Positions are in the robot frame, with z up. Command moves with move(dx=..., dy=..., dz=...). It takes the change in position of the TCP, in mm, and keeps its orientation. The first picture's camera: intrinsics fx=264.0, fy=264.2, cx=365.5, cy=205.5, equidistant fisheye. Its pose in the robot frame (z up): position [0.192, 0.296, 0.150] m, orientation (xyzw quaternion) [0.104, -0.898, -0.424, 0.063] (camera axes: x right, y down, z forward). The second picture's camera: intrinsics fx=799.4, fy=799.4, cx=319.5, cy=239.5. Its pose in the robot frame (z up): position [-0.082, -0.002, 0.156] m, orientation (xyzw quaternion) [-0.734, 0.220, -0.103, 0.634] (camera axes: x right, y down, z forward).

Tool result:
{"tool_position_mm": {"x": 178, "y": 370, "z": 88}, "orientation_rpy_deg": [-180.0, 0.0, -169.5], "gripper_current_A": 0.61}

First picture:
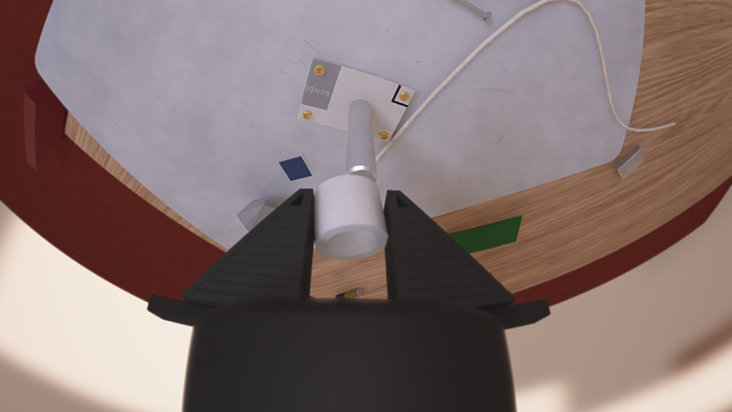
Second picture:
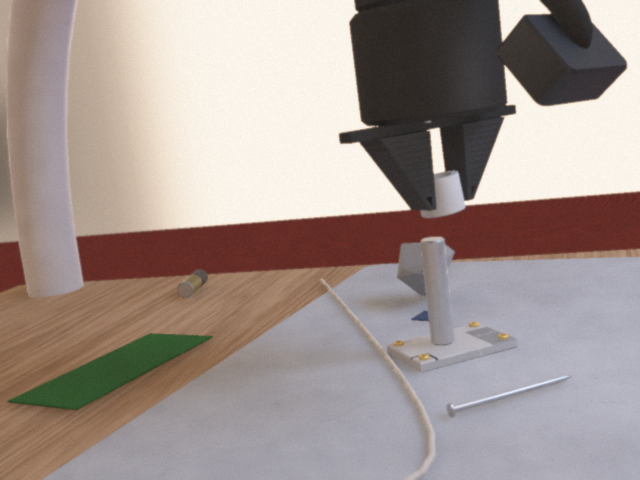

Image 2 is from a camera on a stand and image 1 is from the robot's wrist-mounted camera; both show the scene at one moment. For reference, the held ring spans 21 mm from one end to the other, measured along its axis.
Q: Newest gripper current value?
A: 0.61 A
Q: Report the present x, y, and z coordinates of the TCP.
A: {"x": 178, "y": 370, "z": 88}
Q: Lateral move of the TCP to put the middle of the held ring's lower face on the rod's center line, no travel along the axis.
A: move(dx=-7, dy=4, dz=0)
